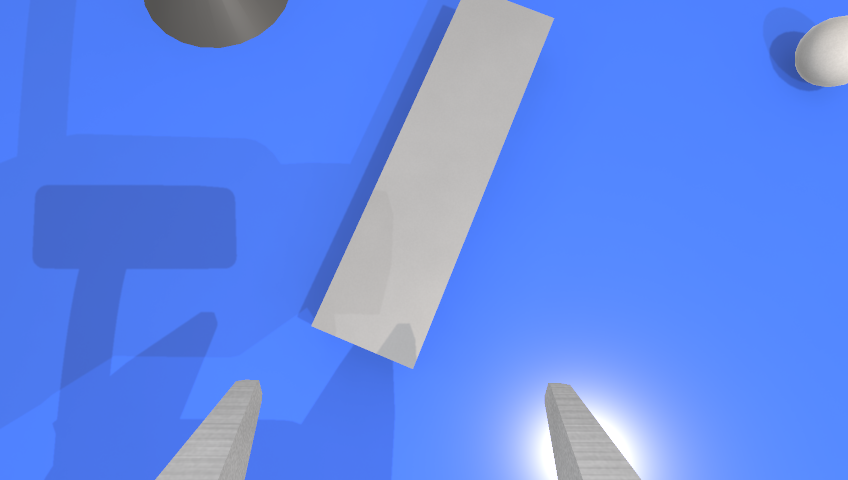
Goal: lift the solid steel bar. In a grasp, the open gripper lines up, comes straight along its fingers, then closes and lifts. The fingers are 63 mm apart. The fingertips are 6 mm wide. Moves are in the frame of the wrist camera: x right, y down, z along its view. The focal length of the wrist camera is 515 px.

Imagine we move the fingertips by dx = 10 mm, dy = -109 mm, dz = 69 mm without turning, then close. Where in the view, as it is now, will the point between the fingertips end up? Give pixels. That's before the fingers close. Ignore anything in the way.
[440, 24]

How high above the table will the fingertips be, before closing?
64 mm

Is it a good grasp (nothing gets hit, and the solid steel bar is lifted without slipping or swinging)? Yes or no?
No

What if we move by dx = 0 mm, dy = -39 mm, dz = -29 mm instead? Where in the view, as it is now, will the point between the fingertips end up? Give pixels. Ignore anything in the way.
[398, 200]

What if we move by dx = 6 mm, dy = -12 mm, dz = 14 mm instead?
[430, 324]

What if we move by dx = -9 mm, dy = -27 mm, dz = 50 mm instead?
[381, 256]

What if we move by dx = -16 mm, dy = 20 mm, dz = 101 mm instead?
[374, 365]
